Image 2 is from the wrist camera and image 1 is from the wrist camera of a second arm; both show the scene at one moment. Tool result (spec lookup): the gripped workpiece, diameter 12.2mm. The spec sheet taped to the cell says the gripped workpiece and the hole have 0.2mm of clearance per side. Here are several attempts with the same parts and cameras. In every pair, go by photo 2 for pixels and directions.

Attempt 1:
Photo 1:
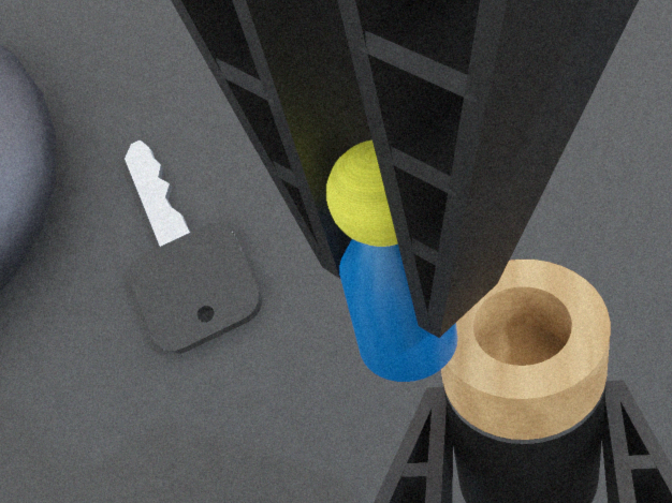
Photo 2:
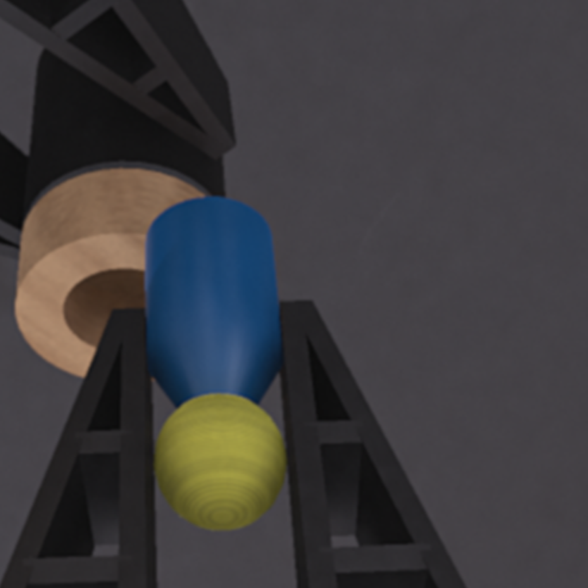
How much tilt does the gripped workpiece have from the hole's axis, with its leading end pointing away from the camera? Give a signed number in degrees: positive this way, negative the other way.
-0.4
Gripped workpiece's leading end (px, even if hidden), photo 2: (208, 239)

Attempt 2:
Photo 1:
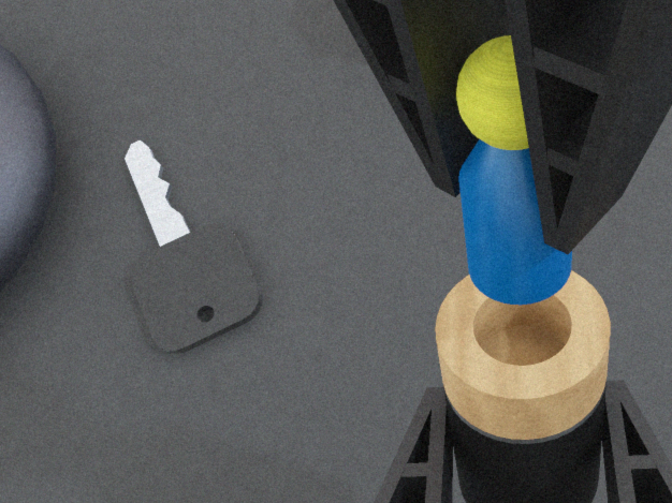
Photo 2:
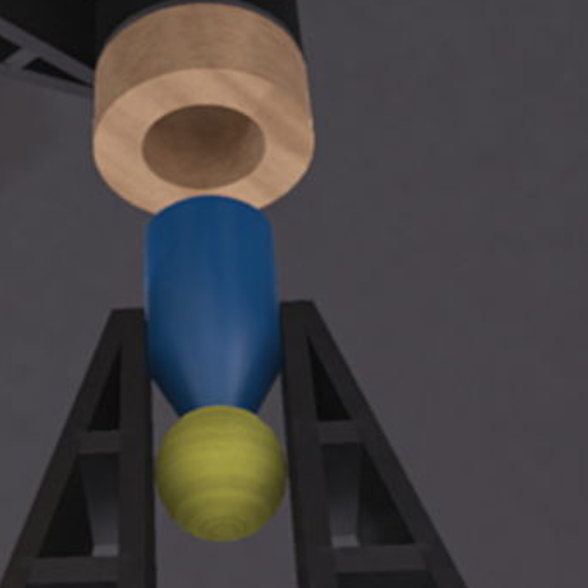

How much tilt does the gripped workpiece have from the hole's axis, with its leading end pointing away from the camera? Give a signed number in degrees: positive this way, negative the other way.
0.0
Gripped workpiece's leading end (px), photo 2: (208, 233)

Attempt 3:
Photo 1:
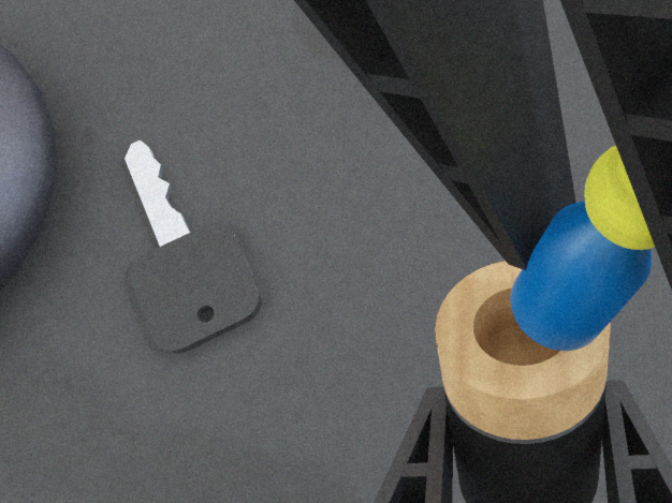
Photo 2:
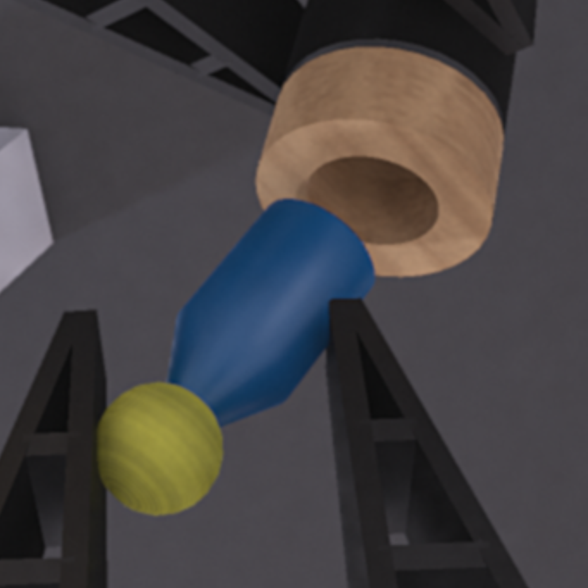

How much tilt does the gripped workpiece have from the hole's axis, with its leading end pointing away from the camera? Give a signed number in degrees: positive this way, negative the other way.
-4.2
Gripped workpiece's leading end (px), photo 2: (321, 244)
